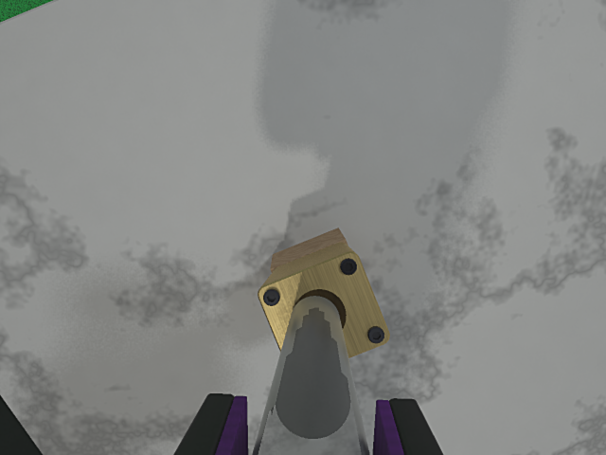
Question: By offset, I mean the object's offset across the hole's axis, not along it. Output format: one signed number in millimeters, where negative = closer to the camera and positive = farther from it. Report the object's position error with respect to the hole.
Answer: 1.1
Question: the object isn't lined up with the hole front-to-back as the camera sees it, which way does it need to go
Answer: forward, toward the camera
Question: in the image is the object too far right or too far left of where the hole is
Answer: too far left
